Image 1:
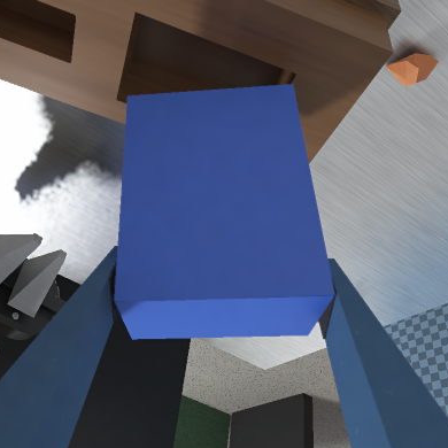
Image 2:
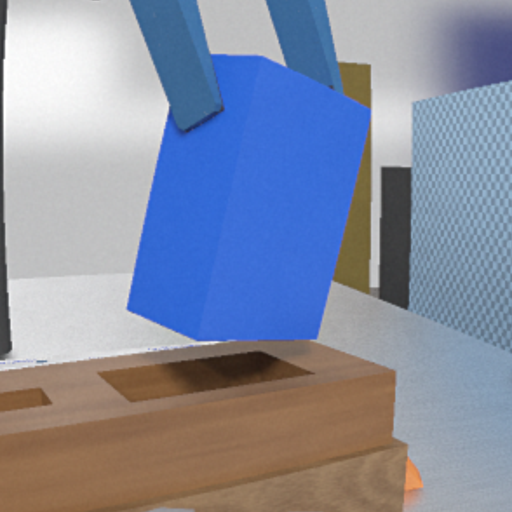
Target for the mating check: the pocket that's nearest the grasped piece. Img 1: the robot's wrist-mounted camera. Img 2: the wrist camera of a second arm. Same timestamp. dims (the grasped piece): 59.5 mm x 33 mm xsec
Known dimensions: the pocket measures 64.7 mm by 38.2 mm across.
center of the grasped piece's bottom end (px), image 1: (208, 124)
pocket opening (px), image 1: (200, 87)
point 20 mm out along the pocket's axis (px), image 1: (193, 116)
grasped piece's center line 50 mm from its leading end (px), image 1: (214, 231)
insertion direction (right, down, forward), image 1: [0.19, -0.79, 0.58]
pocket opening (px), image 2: (203, 373)
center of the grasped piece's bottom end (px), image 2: (226, 325)
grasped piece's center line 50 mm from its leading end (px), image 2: (260, 177)
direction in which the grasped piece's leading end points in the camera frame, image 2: [-0.22, 0.95, 0.21]
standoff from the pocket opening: 0.016 m
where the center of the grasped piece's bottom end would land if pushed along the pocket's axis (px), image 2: (226, 373)
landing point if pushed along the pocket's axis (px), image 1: (213, 101)

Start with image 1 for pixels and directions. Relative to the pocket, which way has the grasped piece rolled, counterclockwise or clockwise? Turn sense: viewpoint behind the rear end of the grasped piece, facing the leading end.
counterclockwise

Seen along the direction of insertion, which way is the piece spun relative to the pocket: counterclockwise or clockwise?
It's spun counterclockwise.

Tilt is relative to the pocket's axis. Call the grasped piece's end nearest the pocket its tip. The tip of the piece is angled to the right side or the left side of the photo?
It is angled to the left side.

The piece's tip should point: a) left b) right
b

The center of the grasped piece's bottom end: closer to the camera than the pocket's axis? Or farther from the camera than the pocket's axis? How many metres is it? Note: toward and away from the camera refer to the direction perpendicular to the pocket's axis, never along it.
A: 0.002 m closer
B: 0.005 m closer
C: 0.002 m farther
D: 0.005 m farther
D

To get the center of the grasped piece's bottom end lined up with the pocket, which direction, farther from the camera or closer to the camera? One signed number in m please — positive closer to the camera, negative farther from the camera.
0.005

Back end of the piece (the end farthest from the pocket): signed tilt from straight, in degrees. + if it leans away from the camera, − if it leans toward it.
7°

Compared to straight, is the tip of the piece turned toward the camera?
Yes
